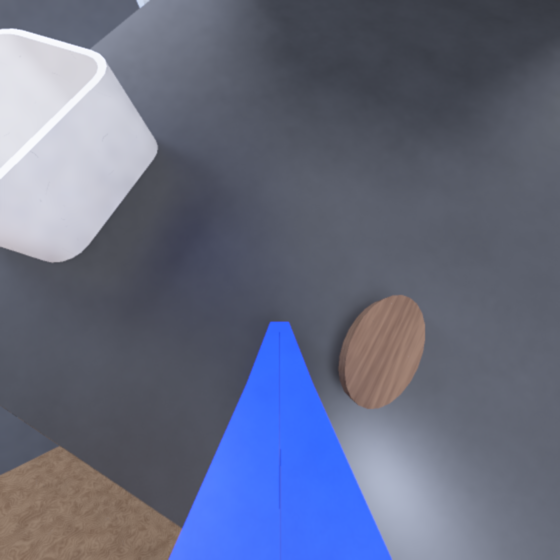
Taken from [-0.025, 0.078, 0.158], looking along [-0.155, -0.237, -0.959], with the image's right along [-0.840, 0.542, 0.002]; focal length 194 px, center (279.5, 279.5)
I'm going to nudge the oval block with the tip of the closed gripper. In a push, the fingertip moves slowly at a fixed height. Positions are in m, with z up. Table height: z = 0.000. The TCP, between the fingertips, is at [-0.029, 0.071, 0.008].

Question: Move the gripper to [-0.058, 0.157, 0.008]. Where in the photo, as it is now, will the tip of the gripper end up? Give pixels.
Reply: [385, 412]

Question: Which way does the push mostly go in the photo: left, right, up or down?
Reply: right

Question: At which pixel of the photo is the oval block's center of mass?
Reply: [380, 347]

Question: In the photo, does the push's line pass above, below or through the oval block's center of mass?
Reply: Below it

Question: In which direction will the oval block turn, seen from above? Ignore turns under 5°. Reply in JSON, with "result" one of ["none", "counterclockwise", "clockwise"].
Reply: {"result": "counterclockwise"}
